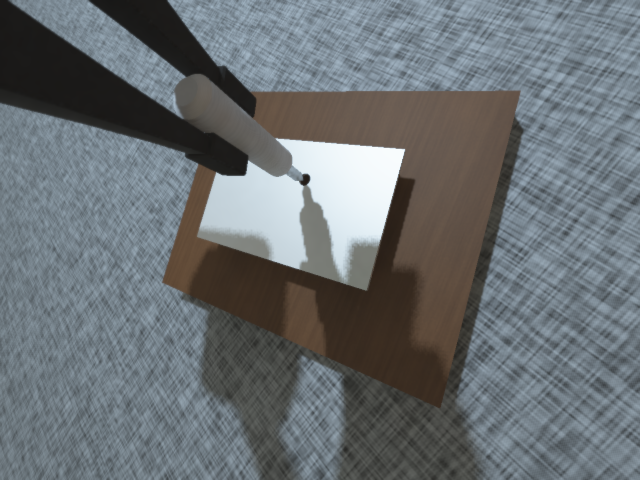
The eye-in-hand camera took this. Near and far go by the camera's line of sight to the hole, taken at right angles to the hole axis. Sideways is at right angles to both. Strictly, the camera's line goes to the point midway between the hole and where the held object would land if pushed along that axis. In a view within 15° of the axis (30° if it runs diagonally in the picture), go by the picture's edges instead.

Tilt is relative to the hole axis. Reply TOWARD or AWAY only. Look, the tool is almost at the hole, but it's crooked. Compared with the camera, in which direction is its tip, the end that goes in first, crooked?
AWAY
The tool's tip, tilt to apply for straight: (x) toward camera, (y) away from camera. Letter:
x
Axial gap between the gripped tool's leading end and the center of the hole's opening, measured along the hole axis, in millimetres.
1.3 mm
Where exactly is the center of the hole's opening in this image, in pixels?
(304, 179)
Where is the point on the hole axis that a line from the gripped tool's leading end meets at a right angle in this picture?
(303, 178)
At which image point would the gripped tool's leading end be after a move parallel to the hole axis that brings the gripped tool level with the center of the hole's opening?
(304, 181)
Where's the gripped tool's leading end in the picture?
(303, 180)
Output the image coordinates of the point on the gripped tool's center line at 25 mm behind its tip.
(274, 158)
